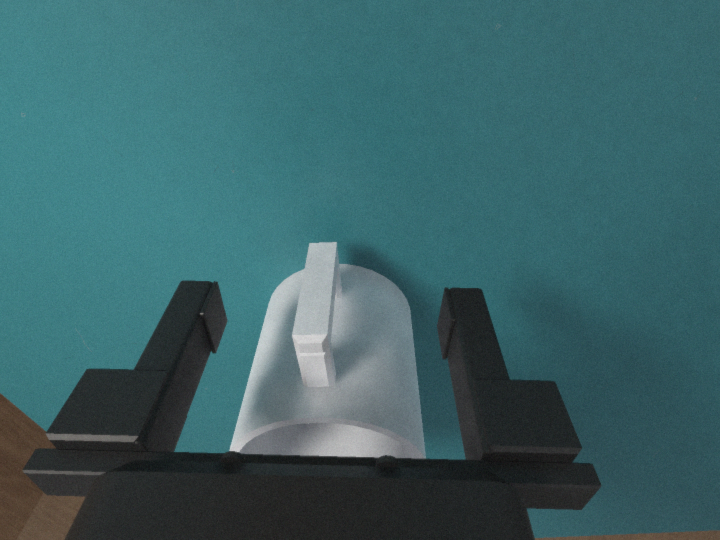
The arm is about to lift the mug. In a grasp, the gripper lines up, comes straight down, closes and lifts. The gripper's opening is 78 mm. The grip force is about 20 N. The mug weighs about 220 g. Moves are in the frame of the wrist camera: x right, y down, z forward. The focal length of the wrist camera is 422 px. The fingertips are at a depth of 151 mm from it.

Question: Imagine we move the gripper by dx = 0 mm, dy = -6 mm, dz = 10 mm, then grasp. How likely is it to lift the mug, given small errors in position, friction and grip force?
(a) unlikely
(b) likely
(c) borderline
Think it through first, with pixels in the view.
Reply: Open fingertips: [232, 283] and [436, 289]
Their height above the table: 49 mm
Way in: clear.
The fingers overlap it by 26 mm from their tips.
Width at the pads: 11 mm
Once gripped, the pads press on it head-on.
Weight: about 220 g
Center of mass: [334, 364], 58 mm horizontally from the middle of where it's gripped
The pads can hold that.
Answer: b
